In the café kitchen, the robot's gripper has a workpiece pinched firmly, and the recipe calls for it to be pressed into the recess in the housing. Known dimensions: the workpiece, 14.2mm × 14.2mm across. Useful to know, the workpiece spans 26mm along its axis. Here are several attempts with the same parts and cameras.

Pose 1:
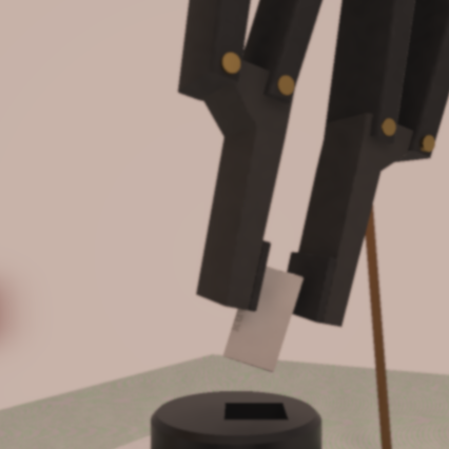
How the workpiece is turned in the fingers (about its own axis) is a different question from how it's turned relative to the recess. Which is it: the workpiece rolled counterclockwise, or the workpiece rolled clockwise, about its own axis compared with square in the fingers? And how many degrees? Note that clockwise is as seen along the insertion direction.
29° clockwise
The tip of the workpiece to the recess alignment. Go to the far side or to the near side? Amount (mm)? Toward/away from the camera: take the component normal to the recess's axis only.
7.1 mm to the near side
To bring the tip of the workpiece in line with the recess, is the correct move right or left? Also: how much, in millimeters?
1.8 mm right
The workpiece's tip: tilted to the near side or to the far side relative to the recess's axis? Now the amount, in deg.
0°
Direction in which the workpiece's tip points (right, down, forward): [-0.30, 0.95, 0.00]

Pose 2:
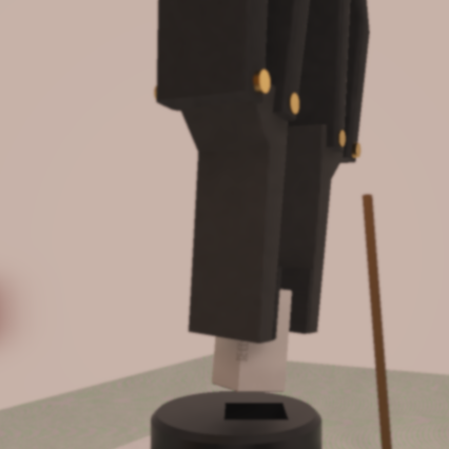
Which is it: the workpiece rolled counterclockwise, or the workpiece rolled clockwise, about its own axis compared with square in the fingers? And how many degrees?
30° clockwise
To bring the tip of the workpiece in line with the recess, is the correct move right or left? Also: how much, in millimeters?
2.0 mm right
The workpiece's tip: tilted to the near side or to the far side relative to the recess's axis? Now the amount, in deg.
6° to the near side
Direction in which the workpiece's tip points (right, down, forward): [-0.08, 0.99, -0.12]

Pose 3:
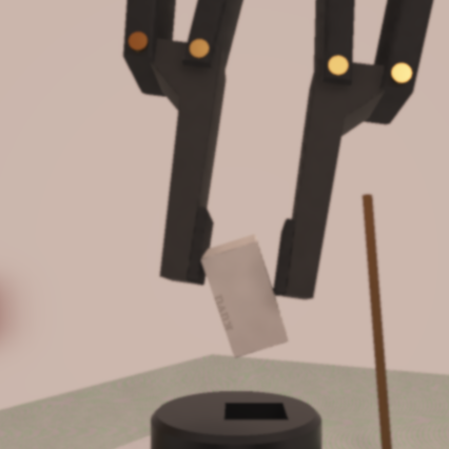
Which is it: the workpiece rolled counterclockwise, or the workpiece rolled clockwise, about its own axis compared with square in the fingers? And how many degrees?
4° counterclockwise
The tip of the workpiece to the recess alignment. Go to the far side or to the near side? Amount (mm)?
1.9 mm to the far side
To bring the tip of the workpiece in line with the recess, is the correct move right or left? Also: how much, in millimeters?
1.5 mm left
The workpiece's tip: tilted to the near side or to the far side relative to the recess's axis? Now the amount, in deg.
11° to the far side
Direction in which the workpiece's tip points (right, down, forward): [0.31, 0.94, 0.16]

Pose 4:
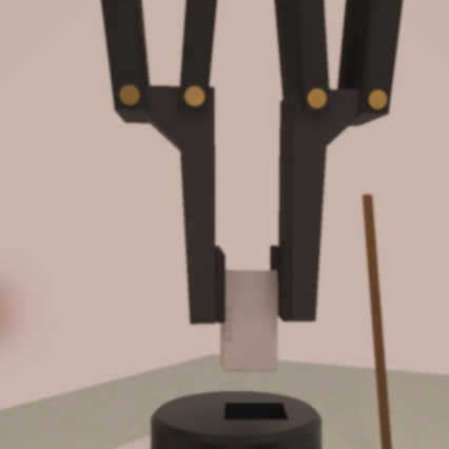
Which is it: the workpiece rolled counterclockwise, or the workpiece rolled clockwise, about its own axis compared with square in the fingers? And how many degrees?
0°
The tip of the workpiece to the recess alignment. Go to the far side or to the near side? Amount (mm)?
4.5 mm to the near side
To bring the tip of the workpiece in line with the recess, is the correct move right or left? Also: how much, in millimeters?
2.0 mm right
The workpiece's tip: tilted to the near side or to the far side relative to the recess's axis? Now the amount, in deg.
6° to the near side
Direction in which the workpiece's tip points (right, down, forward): [-0.01, 0.99, -0.12]

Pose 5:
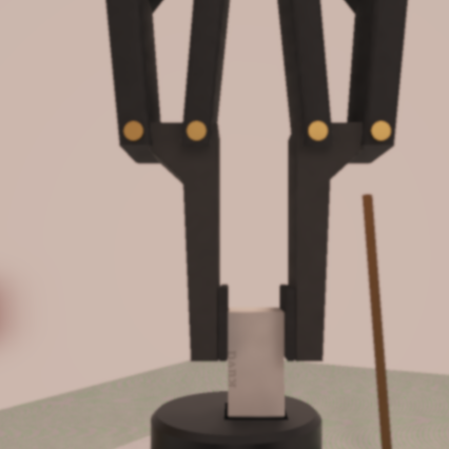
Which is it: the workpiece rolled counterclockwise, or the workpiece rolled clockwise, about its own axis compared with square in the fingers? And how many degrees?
0°
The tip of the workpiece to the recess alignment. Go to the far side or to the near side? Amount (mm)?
0.0 mm
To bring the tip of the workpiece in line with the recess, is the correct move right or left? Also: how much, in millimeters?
0.0 mm
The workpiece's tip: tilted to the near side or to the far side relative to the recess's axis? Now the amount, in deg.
0°
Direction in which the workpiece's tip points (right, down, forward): [0.00, 1.00, -0.02]

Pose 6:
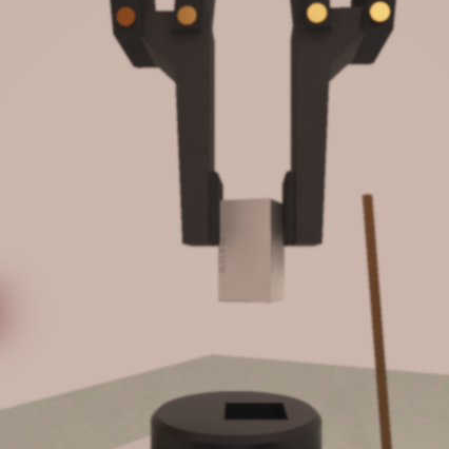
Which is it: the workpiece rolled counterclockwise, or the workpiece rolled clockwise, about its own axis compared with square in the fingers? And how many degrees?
17° clockwise
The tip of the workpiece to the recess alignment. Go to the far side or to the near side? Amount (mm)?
1.5 mm to the near side
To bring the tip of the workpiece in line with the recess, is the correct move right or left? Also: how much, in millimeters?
0.7 mm right
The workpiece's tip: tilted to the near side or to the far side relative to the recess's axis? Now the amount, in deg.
0°
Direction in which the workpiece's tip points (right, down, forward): [0.00, 1.00, -0.02]

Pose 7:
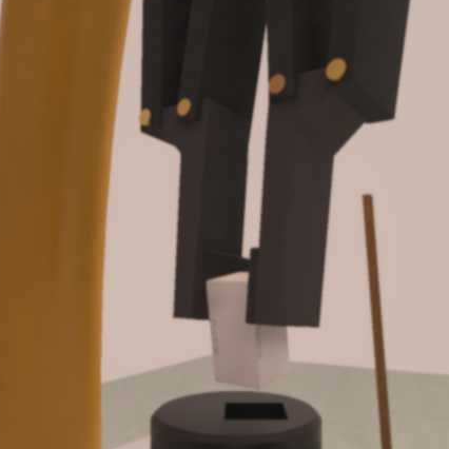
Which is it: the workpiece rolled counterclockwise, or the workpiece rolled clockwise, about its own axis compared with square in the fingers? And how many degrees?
0°
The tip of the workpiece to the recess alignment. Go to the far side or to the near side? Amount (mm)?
1.6 mm to the far side
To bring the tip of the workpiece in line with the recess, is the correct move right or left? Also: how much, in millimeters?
0.6 mm right
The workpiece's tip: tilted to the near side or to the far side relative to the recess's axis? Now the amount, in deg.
7° to the far side
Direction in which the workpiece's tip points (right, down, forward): [0.08, 0.99, 0.10]

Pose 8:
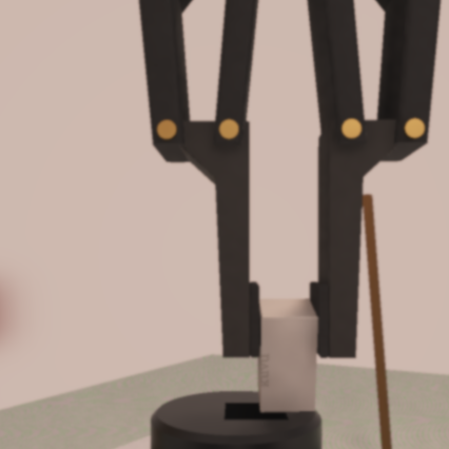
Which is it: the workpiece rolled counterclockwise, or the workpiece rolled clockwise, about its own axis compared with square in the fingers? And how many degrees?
2° counterclockwise
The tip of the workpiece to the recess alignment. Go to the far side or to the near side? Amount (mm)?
5.3 mm to the near side
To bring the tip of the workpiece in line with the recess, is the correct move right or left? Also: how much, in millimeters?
8.0 mm left
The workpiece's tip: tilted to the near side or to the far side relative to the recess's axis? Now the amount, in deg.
16° to the far side
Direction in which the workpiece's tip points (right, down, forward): [0.01, 0.97, 0.25]
